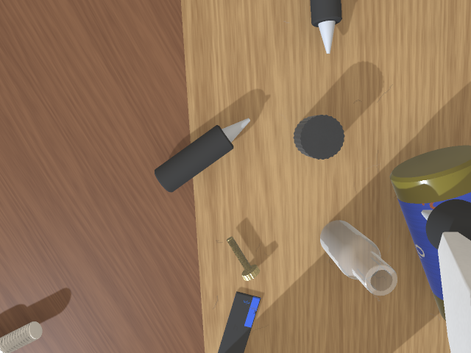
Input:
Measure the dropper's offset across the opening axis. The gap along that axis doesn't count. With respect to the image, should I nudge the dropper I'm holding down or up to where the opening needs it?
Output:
down
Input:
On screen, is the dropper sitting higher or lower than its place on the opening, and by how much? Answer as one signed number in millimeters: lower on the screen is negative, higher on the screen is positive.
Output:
+43 mm
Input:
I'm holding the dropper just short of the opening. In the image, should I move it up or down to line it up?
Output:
down
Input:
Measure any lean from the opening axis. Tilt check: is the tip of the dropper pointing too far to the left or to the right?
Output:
right
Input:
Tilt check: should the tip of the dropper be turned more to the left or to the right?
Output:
left
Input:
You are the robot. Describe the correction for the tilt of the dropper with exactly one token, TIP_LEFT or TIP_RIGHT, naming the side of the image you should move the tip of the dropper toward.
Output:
TIP_LEFT
